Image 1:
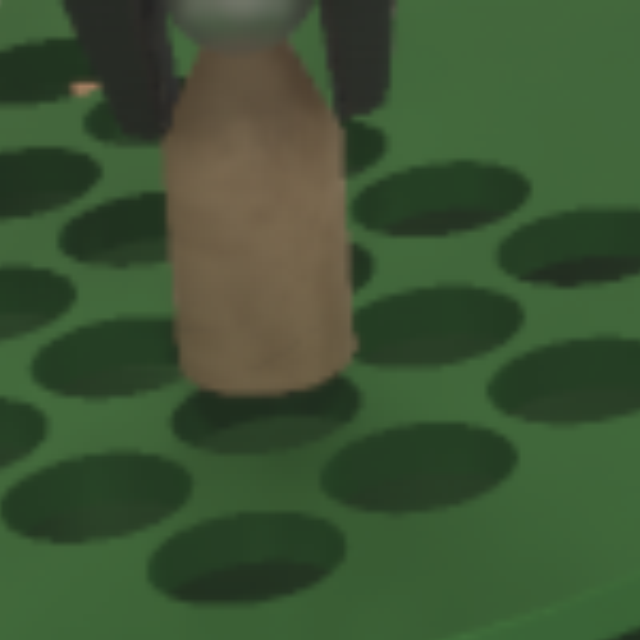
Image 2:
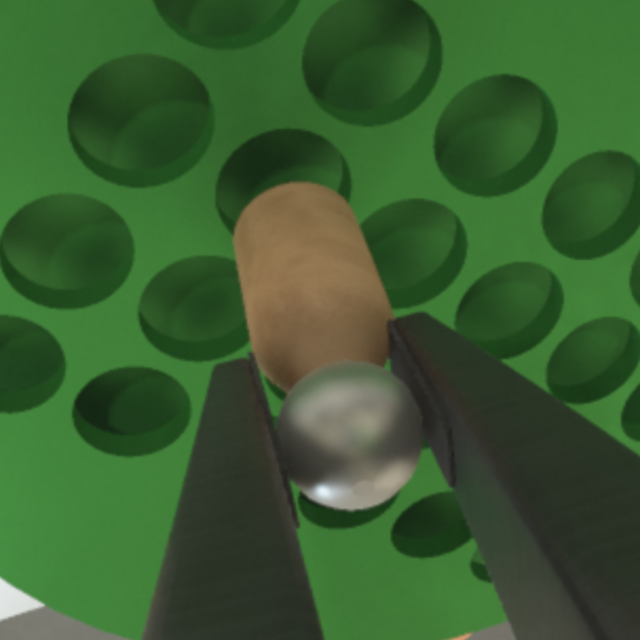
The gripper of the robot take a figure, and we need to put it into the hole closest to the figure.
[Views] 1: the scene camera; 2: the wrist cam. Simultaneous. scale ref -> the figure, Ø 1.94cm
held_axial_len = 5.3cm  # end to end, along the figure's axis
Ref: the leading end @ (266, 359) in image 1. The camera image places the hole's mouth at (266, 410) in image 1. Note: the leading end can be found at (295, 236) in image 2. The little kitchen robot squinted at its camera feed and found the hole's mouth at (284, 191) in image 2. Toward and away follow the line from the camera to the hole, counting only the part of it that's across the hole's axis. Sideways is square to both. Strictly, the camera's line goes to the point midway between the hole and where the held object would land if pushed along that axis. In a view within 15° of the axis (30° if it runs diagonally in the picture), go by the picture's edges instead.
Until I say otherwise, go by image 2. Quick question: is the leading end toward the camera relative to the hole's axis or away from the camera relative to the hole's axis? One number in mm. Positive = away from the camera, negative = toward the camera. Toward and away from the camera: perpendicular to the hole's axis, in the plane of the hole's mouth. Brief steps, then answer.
Image 2: leading end at (295, 236), hole at (284, 191)
Image 1: leading end at (266, 359), hole at (266, 410)
Let g be the gap along the axis, d the offset away from image 2's camera, and s the offset to the right in image 2
s ≈ -0.9 mm
In image 2 it looks 7.0 mm out along the axis: 0.5 g + 0.87 d + 0.01 s = 7.0
In image 1 it looks 5.4 mm out along the axis: 0.91 g + 0.42 d = 5.4
Solving: g = 3.0 mm, d = 6.3 mm
Answer: 6.3

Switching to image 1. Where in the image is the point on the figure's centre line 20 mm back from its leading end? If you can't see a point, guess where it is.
(254, 188)

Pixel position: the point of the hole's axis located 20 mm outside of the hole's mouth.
(244, 239)

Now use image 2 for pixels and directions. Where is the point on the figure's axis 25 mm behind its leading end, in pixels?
(323, 334)

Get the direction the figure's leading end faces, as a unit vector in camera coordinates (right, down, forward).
[0.01, -0.66, 0.75]

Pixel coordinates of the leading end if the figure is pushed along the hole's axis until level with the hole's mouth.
(292, 227)

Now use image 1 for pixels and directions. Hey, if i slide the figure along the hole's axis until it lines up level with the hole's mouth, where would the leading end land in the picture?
(270, 384)

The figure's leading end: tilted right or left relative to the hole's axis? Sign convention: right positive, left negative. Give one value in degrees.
-3

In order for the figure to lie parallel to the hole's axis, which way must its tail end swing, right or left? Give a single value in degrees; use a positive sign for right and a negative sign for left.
-3
